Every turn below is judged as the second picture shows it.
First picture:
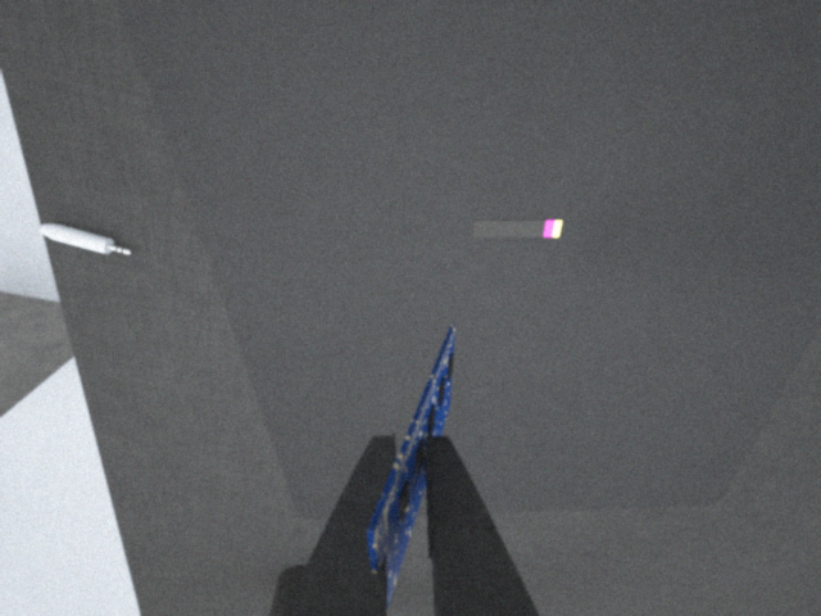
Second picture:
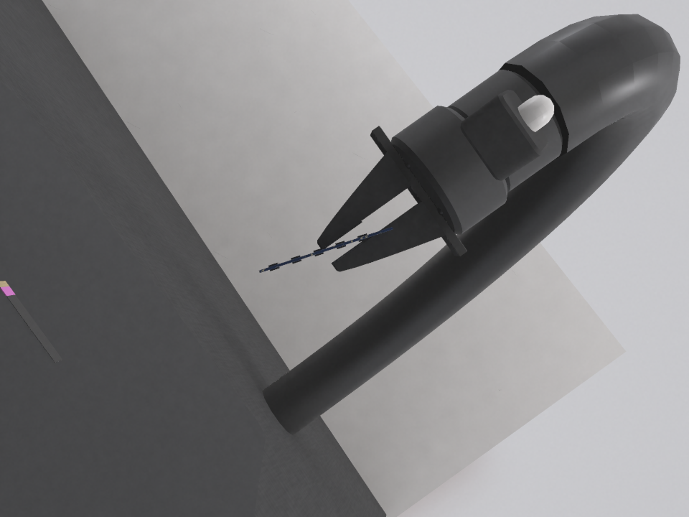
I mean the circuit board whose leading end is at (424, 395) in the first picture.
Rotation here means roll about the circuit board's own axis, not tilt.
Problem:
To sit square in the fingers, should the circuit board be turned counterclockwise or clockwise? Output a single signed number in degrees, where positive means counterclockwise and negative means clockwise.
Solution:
+17
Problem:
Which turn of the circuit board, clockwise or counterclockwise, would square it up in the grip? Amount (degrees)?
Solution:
17 deg counterclockwise
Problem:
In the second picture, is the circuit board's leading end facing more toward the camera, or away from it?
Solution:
Toward
